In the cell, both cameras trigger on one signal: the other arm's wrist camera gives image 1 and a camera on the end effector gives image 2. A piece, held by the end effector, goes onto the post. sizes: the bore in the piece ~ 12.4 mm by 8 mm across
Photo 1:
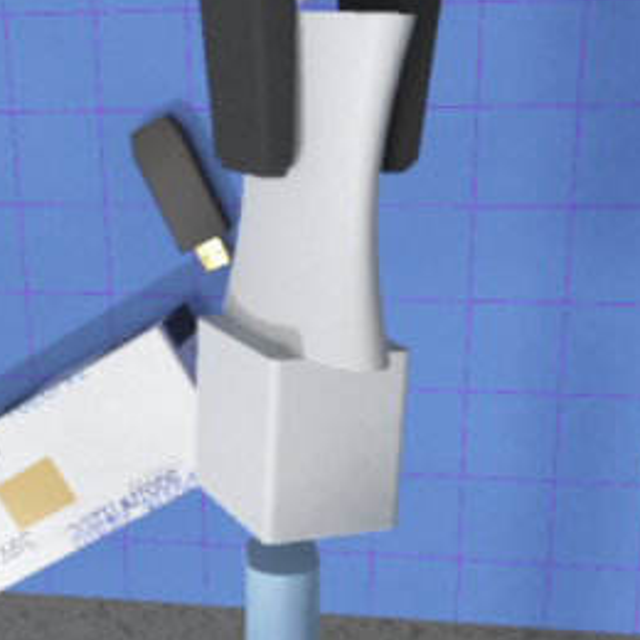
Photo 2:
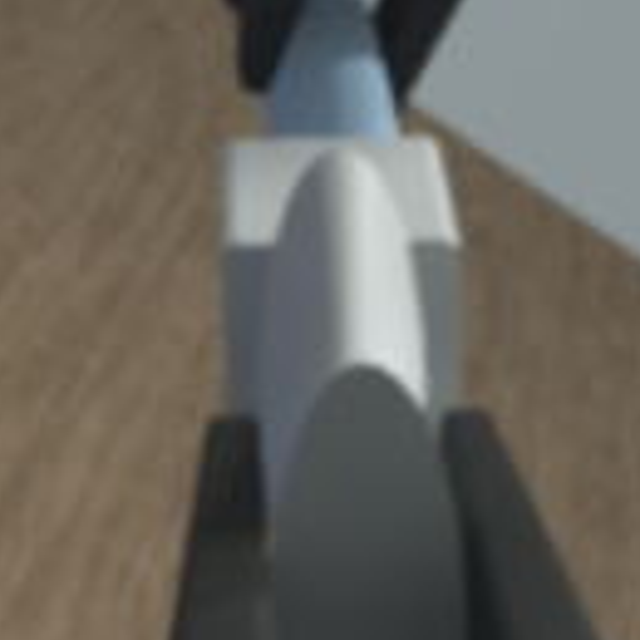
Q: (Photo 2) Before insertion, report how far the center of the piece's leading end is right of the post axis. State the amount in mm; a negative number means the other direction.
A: -1.5

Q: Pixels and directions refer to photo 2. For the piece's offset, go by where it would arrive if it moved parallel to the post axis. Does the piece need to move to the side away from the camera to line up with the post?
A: No

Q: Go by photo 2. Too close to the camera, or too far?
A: Too far.

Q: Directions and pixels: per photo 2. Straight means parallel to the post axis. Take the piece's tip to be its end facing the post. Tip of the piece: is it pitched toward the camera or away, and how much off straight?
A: Away, 2.1°

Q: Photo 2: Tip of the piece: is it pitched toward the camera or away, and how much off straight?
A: Away, 2.1°

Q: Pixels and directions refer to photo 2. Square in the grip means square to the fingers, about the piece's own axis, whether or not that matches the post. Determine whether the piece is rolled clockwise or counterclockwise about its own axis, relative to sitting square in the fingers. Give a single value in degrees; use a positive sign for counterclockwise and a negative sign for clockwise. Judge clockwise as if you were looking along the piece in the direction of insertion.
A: 0.0

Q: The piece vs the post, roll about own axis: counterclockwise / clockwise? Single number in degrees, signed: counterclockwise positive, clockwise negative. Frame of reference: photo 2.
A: 21.1

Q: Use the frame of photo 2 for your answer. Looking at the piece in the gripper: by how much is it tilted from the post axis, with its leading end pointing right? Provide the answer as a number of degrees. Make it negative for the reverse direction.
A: 1.2

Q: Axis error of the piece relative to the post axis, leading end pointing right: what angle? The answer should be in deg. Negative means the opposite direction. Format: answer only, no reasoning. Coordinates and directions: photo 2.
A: 1.2
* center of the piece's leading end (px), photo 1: (291, 504)
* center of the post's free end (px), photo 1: (282, 553)
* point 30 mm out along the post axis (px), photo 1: (283, 247)
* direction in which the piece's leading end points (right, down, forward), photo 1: [-0.03, 0.94, 0.34]
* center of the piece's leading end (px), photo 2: (330, 269)
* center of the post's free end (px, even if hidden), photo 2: (346, 225)
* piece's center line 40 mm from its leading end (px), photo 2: (361, 588)
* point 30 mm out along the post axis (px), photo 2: (385, 449)
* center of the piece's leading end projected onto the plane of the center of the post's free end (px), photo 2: (326, 239)
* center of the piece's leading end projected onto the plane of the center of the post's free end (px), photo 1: (291, 548)
